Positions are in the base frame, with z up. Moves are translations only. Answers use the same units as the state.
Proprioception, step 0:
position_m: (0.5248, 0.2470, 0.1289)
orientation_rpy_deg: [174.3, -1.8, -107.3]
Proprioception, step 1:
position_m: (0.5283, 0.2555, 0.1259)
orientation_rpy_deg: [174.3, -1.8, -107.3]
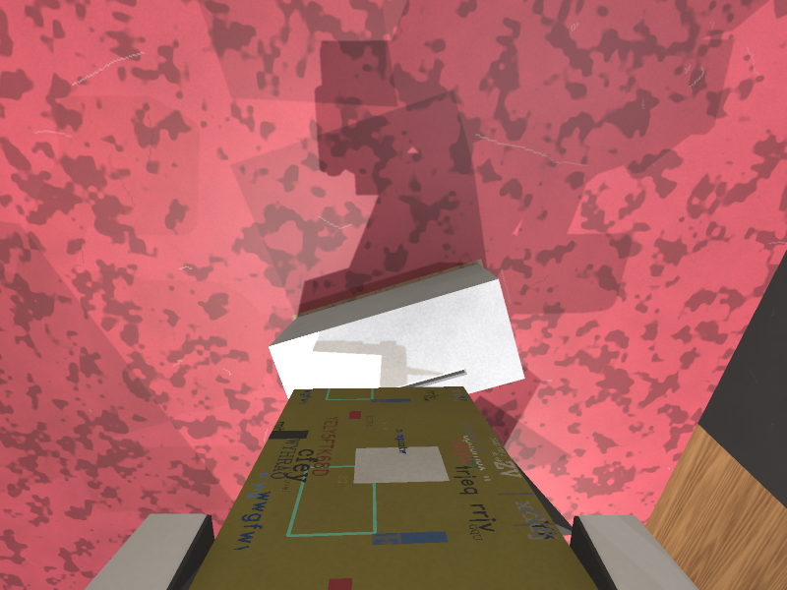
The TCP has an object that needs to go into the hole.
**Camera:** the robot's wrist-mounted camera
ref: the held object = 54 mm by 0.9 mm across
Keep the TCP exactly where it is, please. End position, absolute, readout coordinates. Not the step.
(0.5283, 0.2555, 0.1259)

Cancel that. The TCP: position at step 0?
(0.5248, 0.2470, 0.1289)
